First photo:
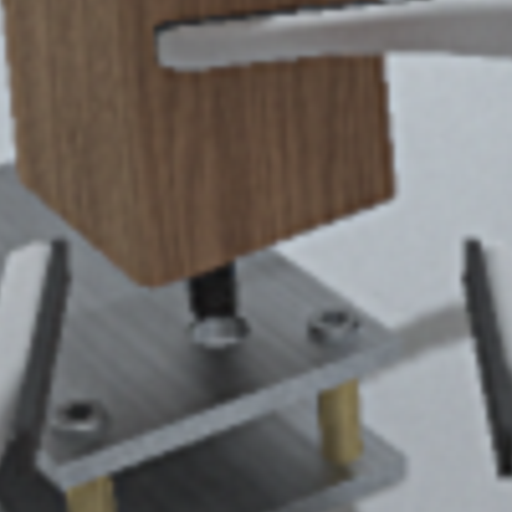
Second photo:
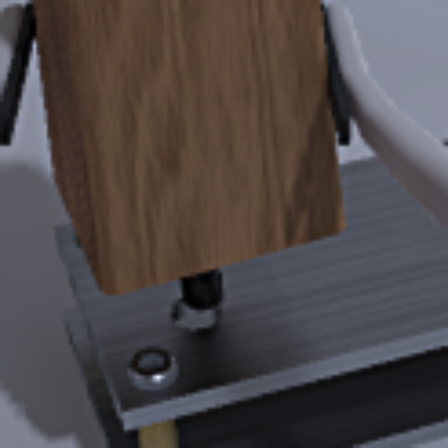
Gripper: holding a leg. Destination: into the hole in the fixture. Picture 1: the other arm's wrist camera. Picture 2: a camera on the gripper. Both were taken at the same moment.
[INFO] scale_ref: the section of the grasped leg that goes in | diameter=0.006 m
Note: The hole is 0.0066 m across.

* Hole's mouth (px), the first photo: [218, 328]
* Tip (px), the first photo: [214, 308]
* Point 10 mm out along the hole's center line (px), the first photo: [211, 252]
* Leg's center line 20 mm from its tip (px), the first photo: [200, 154]
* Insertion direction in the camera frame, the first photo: [0.07, 0.90, 0.44]
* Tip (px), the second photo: [203, 298]
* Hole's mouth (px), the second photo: [194, 311]
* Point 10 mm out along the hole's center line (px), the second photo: [191, 251]
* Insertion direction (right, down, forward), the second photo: [0.06, 0.92, 0.38]
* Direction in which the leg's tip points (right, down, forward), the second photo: [0.11, 0.92, 0.37]
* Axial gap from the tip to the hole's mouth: 2 mm
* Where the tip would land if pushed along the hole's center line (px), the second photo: [204, 310]
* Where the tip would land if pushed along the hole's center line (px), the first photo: [215, 323]

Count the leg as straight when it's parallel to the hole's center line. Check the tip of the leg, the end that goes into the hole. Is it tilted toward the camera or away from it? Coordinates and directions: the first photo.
Away from it

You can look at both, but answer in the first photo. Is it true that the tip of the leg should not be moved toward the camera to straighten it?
No

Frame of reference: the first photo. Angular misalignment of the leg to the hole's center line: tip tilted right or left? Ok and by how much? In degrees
0°

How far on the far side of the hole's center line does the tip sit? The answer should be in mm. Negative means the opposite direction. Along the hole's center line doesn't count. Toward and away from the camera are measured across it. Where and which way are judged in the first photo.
+1

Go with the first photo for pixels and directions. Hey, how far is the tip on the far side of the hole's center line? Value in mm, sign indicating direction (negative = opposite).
+1
